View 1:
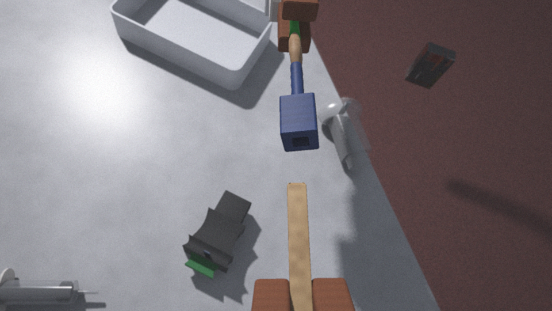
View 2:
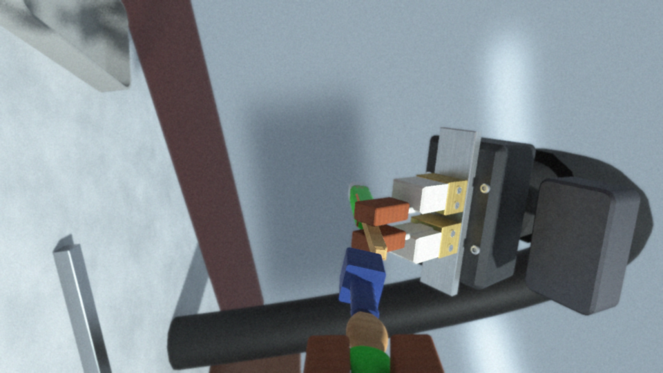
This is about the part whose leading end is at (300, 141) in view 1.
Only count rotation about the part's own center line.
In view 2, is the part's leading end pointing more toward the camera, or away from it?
away
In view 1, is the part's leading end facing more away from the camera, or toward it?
toward
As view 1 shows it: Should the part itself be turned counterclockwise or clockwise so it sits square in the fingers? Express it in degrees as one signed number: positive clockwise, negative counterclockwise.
14
